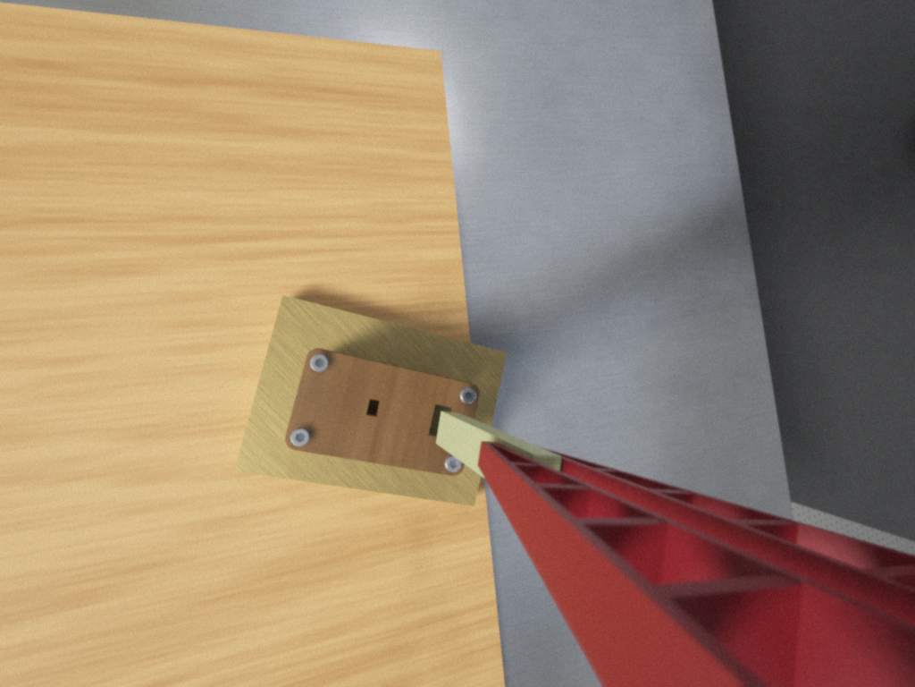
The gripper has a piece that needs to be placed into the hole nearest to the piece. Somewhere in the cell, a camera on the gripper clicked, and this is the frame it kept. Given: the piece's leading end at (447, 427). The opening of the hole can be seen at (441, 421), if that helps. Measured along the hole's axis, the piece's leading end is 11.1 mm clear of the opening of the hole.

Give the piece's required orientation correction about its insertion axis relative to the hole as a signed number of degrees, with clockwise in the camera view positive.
4°
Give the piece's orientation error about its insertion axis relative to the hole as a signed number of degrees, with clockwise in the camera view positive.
-4°
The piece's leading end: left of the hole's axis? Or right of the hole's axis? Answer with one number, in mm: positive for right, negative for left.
-0.1
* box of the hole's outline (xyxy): [428, 404, 455, 438]
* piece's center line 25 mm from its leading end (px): (474, 442)
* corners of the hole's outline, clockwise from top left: (435, 404), (455, 408), (448, 438), (428, 435)
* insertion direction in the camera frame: [-0.26, 0.04, 0.97]
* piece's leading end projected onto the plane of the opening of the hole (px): (441, 423)
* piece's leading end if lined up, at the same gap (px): (448, 426)
